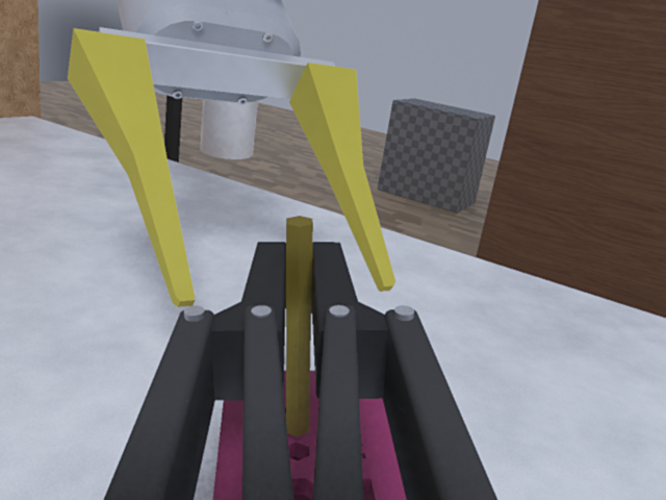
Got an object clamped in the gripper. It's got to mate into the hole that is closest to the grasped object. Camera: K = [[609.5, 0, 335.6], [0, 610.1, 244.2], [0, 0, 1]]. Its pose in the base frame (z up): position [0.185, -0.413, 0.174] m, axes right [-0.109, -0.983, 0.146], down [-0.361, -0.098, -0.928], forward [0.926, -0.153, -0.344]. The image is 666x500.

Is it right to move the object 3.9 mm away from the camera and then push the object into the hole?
Not yet. That move goes the wrong way. Tilt the object's rear end 2° right and 3° away from the camera, pivoting on its tip. Twist it 3° counterclockwise, as seen from its rear end. Move the object 3.9 mm towards the camera. Then push it straight in.
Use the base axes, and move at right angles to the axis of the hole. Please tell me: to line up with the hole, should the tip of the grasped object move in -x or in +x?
-x
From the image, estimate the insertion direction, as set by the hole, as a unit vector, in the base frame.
[0.00, -0.07, -1.00]
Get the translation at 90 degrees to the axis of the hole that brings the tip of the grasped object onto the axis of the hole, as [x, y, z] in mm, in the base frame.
[-3.9, 0.1, 0.0]
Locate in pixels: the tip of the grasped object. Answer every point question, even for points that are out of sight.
(297, 427)
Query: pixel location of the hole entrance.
(296, 450)
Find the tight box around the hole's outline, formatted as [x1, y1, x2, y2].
[284, 441, 309, 459]
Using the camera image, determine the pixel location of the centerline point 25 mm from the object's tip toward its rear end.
(298, 366)
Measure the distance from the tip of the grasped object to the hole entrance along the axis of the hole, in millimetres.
6.1
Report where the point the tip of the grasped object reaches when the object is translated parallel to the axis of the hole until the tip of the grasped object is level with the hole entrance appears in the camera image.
(296, 442)
